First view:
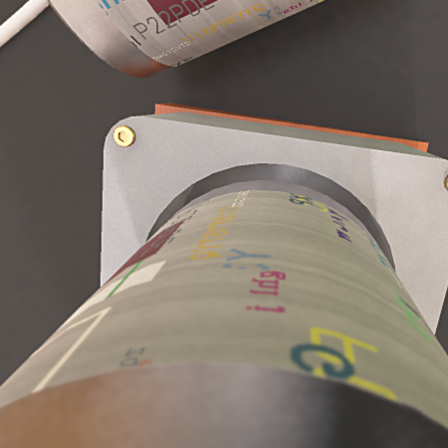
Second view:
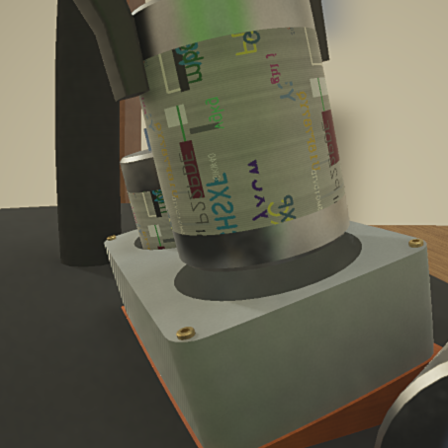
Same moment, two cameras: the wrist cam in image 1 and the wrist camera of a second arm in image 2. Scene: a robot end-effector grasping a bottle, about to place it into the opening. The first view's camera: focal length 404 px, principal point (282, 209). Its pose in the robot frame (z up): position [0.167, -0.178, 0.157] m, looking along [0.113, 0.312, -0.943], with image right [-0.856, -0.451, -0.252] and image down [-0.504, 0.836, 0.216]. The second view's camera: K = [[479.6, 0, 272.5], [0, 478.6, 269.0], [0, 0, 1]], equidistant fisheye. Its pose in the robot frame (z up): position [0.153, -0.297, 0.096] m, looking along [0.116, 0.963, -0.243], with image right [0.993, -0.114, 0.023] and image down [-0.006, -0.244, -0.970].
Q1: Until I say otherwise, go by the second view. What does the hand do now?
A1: It's lined up and straight, so guide it straight in.
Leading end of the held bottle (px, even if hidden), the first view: (265, 299)
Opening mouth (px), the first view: (267, 291)
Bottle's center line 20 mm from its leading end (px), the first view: (260, 343)
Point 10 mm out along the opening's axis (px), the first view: (265, 308)
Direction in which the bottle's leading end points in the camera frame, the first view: [0.01, -0.26, 0.97]
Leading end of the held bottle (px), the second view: (264, 239)
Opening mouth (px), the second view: (266, 258)
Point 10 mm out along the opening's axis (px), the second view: (261, 234)
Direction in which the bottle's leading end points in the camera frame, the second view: [0.19, 0.92, 0.34]
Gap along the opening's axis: 7.9 mm
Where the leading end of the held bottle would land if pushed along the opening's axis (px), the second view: (268, 259)
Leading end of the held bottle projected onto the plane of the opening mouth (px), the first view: (267, 286)
